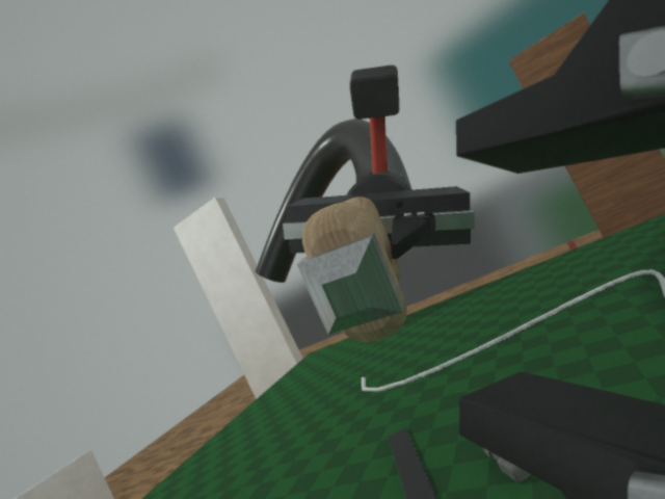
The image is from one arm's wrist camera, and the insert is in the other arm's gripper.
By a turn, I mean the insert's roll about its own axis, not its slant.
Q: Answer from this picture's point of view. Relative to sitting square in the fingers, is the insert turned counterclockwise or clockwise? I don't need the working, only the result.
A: counterclockwise

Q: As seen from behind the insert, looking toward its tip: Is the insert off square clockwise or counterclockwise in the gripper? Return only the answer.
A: clockwise
